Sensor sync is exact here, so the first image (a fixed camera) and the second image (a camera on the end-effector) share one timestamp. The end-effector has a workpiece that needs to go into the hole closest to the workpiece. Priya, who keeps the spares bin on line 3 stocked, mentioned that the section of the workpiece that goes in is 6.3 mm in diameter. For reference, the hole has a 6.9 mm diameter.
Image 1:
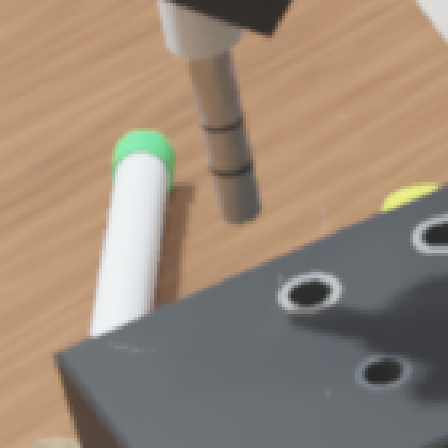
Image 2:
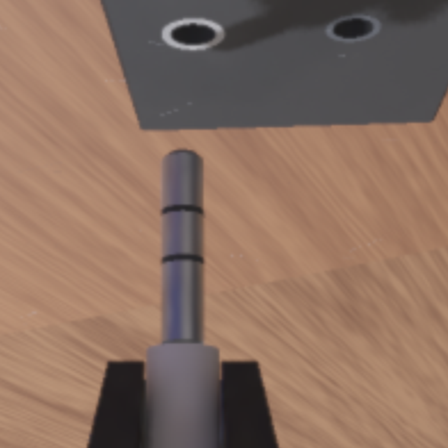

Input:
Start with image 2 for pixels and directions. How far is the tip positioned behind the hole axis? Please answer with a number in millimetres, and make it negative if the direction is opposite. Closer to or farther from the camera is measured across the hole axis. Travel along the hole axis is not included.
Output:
7.1
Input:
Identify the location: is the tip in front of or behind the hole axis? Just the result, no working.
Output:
Behind
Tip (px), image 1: [242, 216]
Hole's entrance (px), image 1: [310, 293]
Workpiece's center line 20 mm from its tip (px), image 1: [218, 99]
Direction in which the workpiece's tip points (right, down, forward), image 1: [0.15, 0.76, 0.63]
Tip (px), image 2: [182, 154]
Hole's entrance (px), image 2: [193, 34]
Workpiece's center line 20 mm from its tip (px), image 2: [182, 282]
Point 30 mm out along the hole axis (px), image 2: [193, 228]
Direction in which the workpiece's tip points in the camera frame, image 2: [0.00, -0.97, 0.22]
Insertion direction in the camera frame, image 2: [0.00, -0.98, 0.22]
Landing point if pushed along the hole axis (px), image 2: [182, 56]
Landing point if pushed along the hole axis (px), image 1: [262, 304]
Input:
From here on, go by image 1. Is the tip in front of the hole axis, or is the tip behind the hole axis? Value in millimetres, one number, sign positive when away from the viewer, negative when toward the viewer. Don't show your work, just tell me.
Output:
-0.3
